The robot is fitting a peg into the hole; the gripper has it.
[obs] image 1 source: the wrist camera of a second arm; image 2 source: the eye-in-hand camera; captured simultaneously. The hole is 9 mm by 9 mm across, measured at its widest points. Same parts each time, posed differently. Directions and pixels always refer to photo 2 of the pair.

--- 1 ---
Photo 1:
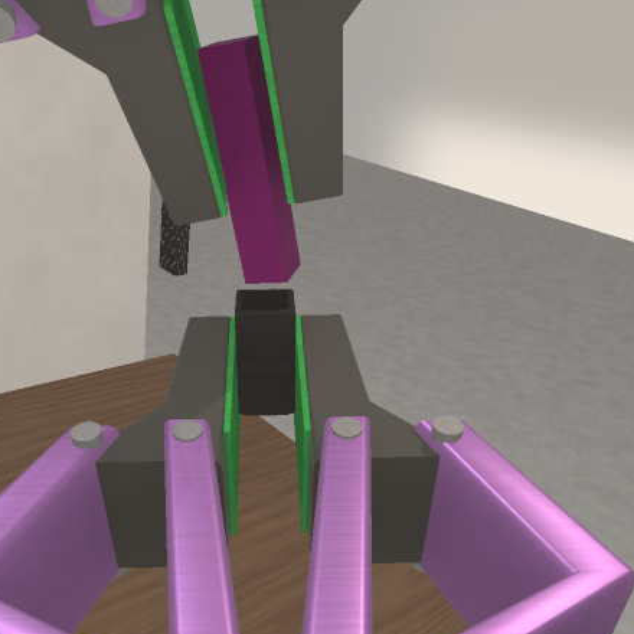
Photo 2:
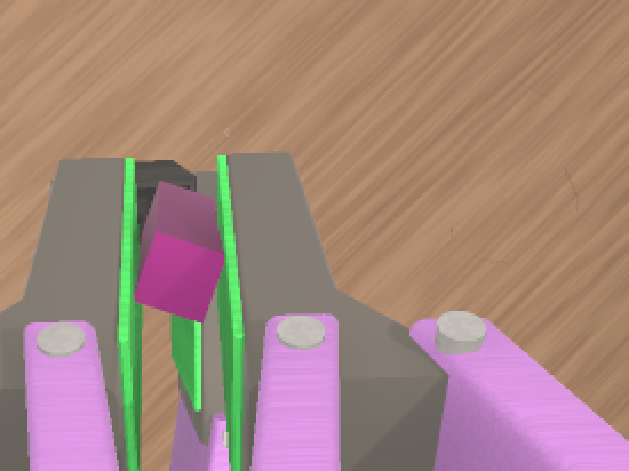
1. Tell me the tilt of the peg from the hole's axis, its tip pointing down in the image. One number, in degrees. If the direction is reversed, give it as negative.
-0.1
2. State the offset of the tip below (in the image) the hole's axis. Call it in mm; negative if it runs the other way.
-0.9
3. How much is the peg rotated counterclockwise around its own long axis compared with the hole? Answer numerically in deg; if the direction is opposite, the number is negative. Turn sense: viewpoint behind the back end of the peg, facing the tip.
-20.4
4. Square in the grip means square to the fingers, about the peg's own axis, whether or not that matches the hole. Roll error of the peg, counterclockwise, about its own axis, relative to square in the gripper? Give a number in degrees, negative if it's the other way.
-20.4
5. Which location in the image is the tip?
(177, 215)

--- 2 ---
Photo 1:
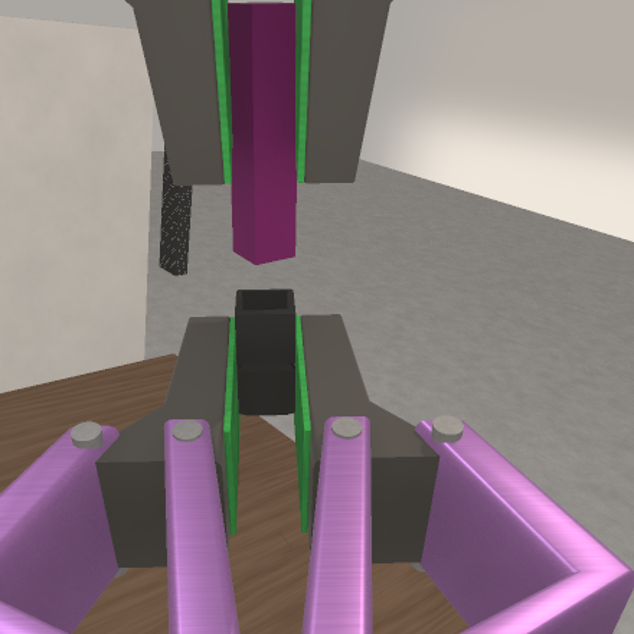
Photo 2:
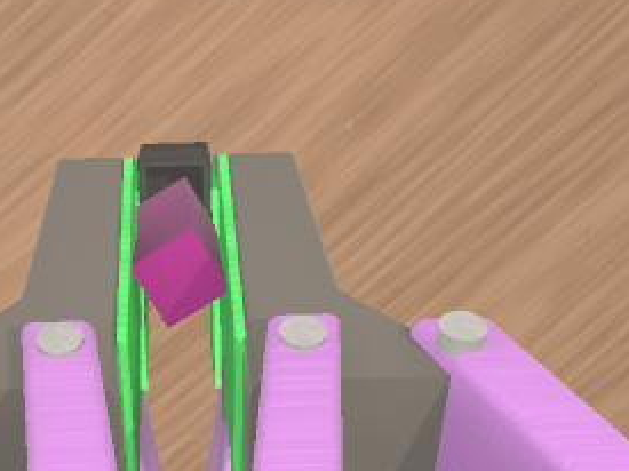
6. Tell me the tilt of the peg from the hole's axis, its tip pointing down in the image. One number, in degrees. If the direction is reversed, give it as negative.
-0.2
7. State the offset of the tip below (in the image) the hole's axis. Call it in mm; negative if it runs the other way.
1.5
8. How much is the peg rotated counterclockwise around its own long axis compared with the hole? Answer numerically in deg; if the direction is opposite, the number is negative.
30.1
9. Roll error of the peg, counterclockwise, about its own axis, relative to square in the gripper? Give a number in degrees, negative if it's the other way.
30.1
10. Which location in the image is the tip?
(175, 215)
